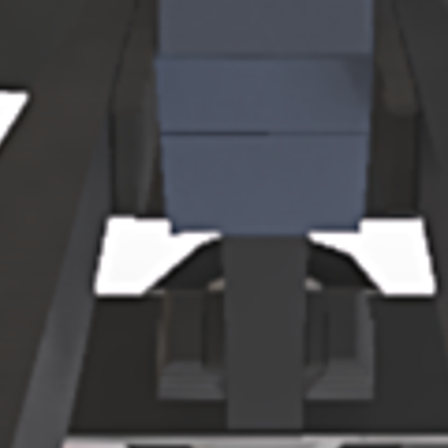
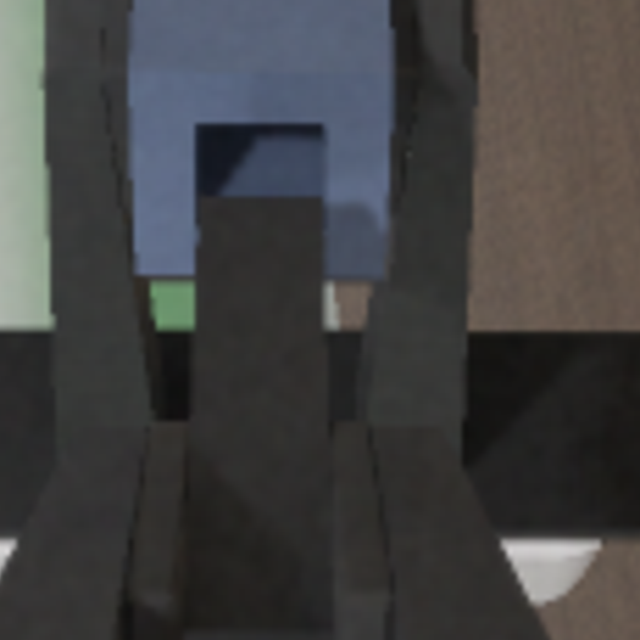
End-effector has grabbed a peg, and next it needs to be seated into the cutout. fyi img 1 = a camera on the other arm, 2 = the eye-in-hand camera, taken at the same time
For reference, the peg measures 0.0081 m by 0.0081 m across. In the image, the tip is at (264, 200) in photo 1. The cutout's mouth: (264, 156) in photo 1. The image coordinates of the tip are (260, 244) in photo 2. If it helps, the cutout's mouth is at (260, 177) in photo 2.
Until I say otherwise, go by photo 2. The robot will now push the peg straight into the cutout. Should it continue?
Yes. It's lined up and straight, so push it straight in.
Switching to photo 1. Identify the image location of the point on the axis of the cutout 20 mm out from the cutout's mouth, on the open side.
(265, 275)
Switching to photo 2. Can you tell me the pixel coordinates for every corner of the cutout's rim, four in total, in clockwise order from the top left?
(194, 124), (327, 124), (324, 229), (195, 228)
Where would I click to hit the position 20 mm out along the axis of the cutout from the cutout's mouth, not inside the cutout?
(259, 380)
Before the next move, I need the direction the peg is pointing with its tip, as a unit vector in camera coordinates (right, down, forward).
[-0.02, -0.66, 0.75]
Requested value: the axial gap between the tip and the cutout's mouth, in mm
7.0 mm
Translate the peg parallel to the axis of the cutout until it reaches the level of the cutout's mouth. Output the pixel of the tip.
(260, 177)
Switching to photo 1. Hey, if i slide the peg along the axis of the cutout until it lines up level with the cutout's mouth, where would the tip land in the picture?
(264, 156)
